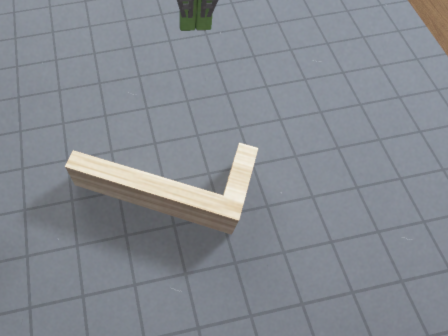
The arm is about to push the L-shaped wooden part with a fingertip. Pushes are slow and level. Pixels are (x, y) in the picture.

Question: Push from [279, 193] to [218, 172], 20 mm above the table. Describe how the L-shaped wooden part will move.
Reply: It slides, and turns counterclockwise by about 15° (seen from above).
